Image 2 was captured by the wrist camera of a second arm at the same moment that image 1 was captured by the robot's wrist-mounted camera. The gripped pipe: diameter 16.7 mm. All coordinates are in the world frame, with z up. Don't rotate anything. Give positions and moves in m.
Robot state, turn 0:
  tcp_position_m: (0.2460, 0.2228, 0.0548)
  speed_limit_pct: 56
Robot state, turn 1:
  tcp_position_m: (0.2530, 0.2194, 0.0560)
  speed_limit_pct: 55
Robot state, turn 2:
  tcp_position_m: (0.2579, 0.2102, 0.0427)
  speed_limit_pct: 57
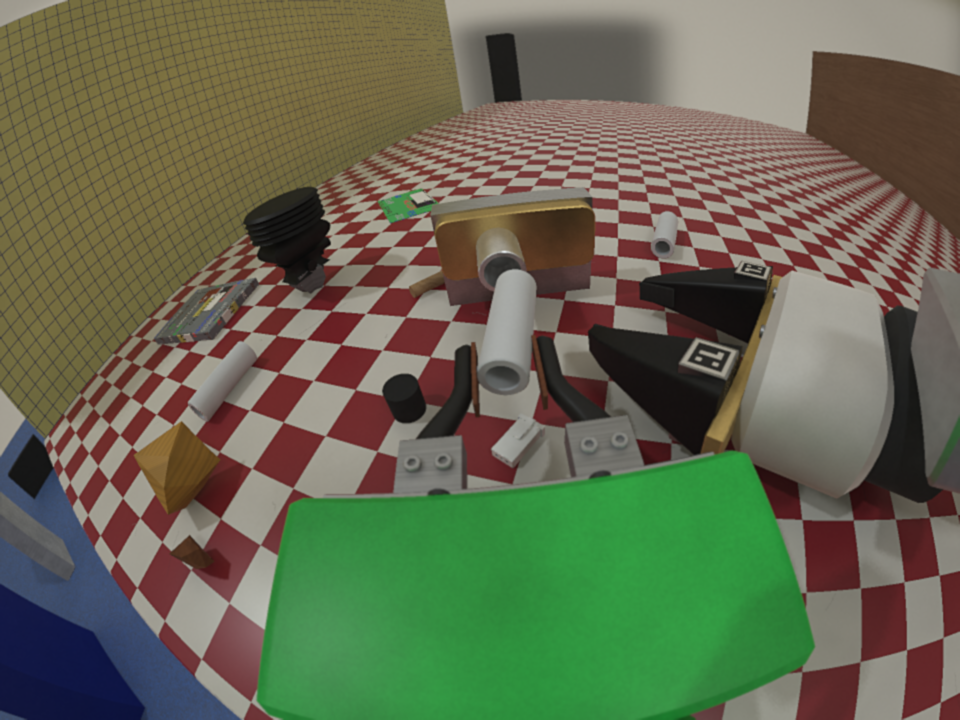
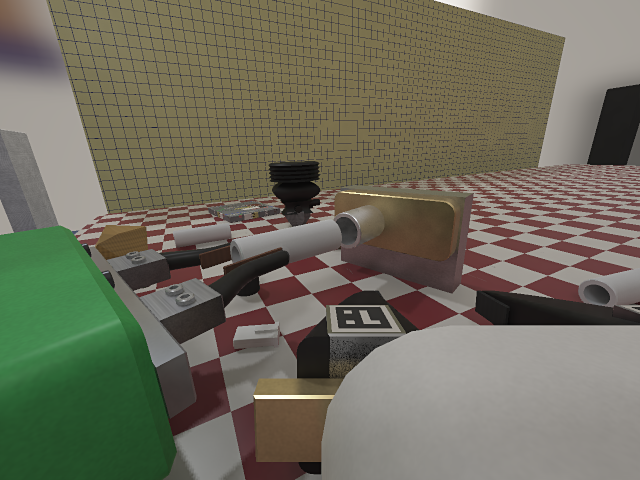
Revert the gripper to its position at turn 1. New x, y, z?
(0.2530, 0.2194, 0.0560)
